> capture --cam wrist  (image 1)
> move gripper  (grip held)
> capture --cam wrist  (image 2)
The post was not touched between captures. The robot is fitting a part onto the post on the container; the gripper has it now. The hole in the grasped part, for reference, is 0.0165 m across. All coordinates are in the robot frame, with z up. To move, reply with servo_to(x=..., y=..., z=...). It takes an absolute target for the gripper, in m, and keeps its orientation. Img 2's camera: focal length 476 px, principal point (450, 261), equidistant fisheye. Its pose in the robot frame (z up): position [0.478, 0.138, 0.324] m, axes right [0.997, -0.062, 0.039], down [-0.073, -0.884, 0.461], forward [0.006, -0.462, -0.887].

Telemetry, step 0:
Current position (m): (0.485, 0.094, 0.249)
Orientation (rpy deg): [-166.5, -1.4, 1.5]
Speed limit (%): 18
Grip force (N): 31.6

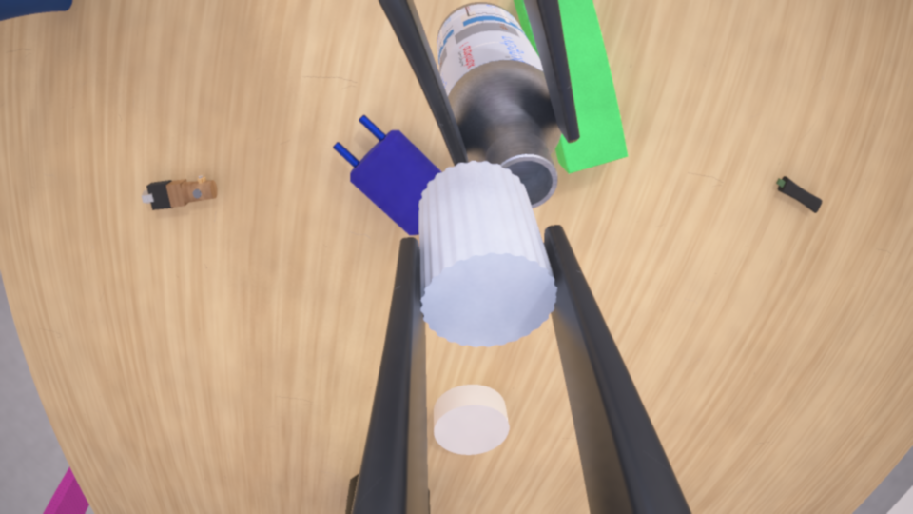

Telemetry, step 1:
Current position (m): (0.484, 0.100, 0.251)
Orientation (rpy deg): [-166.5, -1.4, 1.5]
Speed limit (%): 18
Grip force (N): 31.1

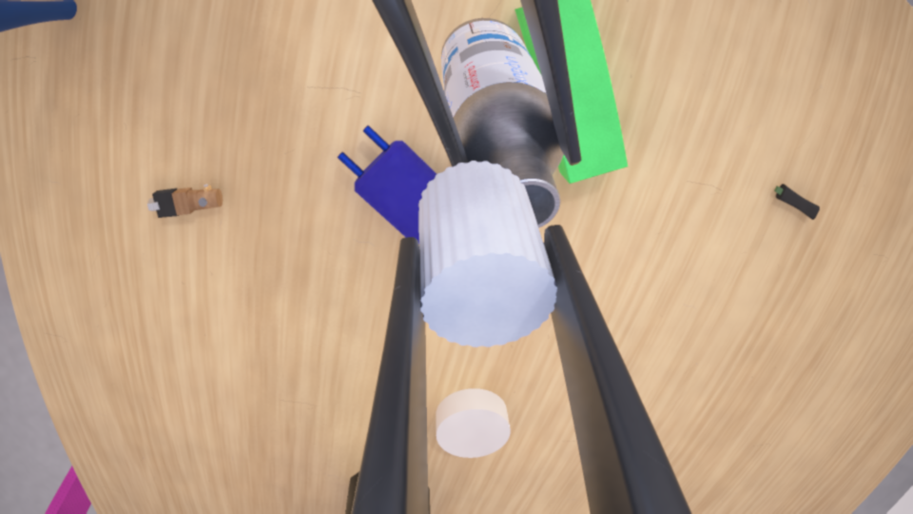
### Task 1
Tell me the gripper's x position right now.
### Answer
0.484 m
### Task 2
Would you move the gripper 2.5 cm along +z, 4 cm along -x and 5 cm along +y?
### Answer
servo_to(x=0.444, y=0.150, z=0.276)
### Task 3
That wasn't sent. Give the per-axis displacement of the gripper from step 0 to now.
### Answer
(-0.001, 0.006, 0.002)
